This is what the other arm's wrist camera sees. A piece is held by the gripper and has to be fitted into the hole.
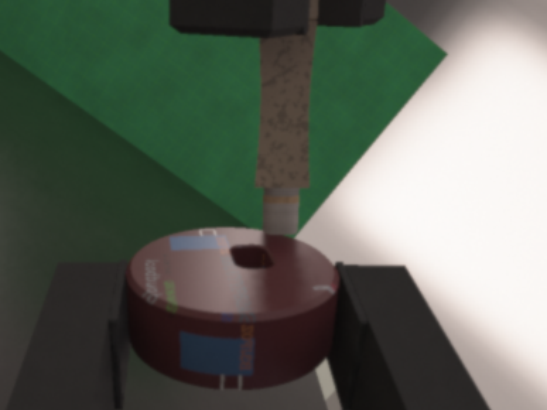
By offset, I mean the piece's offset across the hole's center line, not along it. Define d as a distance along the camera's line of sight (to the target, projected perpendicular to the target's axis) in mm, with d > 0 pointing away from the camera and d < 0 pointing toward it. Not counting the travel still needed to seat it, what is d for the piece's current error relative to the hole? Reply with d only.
13
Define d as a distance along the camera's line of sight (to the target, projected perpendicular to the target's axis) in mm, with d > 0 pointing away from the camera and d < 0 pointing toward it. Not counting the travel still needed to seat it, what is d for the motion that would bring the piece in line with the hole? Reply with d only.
-13
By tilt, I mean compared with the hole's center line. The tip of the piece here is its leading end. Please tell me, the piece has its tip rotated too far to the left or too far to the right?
Too far to the right.
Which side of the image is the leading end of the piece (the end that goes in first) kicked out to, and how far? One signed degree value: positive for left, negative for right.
-2°
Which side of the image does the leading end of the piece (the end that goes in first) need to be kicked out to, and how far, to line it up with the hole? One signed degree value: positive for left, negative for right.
2°
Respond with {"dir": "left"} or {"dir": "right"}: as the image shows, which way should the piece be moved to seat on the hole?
{"dir": "left"}
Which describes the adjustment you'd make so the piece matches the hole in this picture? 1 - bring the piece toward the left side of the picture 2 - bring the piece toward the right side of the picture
1
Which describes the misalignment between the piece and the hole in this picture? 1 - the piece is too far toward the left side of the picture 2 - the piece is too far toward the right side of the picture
2
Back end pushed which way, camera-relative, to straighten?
Toward the camera.
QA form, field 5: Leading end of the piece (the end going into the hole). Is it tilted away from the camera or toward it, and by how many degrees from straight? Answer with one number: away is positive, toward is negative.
-10°
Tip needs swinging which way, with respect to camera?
Away from the camera.
